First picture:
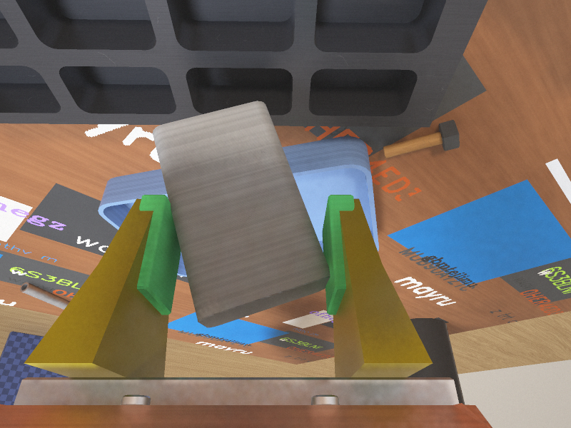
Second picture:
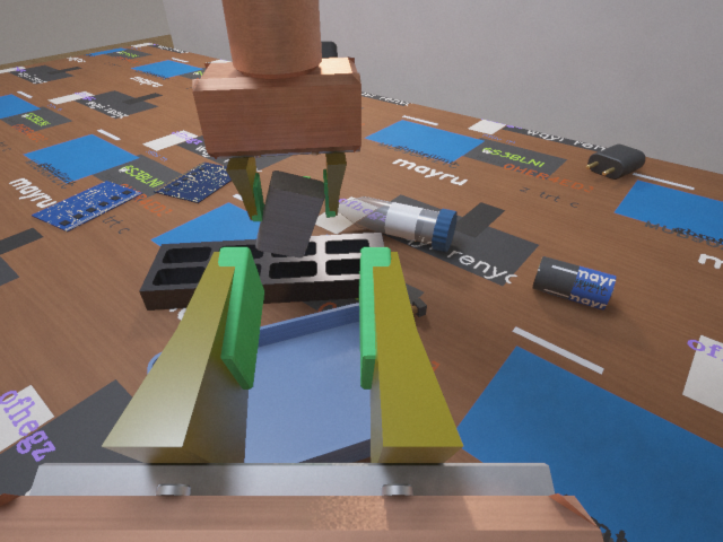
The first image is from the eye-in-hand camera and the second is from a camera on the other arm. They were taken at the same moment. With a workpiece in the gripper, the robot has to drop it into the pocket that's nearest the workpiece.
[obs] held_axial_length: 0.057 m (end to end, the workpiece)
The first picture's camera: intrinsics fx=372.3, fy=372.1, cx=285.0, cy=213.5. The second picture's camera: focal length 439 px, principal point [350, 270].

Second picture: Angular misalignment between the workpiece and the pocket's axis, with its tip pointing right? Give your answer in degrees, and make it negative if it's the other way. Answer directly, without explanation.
-17.4
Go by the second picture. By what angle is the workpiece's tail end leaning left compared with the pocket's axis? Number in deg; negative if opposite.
-17.4
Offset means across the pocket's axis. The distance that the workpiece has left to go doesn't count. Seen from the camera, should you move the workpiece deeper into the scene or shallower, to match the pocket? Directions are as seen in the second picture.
Shallower
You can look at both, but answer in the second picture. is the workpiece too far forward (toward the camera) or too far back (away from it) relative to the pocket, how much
too far back, 3.1 mm
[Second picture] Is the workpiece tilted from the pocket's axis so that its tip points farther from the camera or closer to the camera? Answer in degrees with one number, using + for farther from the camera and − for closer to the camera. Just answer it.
+12.7
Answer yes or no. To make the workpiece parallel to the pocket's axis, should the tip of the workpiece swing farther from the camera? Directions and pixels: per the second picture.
No
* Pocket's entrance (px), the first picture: [241, 93]
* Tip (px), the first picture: [213, 131]
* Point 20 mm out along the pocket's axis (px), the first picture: [237, 133]
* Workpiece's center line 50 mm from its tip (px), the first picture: [259, 278]
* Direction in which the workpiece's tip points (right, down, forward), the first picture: [-0.32, -0.88, 0.35]
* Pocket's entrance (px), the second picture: [293, 269]
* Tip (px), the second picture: [280, 245]
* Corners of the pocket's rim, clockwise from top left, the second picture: [270, 262], [317, 260], [317, 276], [268, 279]
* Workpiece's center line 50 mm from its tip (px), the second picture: [296, 192]
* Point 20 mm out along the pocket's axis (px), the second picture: [290, 247]
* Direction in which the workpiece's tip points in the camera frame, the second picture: [-0.32, 0.65, 0.70]
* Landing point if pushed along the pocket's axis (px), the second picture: [283, 268]
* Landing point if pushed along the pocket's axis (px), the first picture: [219, 87]
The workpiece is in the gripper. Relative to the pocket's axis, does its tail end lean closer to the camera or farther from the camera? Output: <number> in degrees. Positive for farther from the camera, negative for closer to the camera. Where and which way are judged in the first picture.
+6.3
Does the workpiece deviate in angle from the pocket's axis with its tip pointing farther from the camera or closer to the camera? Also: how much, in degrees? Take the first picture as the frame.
Closer, 6.3°
